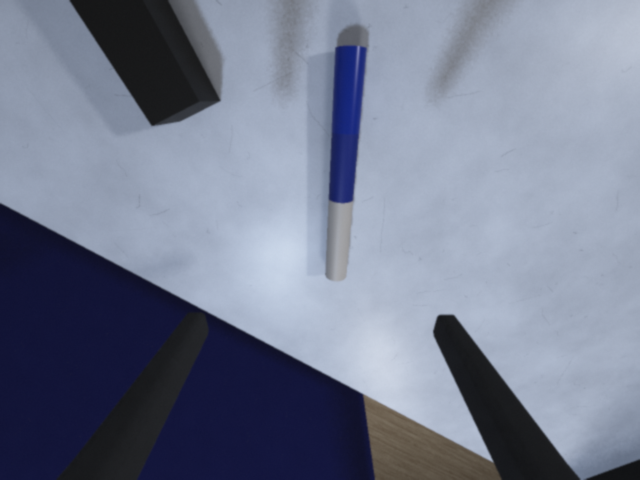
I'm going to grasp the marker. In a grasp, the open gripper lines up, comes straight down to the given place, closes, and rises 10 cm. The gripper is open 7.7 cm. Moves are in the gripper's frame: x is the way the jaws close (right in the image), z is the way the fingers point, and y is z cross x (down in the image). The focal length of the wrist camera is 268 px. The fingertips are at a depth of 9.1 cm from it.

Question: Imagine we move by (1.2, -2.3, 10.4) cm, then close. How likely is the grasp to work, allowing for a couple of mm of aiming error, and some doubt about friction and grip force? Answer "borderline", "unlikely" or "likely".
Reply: likely

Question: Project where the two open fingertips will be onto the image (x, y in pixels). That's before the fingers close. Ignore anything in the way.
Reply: (280, 176) and (401, 176)

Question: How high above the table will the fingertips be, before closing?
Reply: 0.3 cm

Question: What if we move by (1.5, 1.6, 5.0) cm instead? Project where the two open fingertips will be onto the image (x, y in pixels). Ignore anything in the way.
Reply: (276, 274) and (421, 275)

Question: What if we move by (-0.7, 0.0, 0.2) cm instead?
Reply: (188, 318) and (412, 320)

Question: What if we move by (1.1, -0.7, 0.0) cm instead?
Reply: (237, 307) and (473, 309)

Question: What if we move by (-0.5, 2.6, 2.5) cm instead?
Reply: (226, 322) and (391, 324)
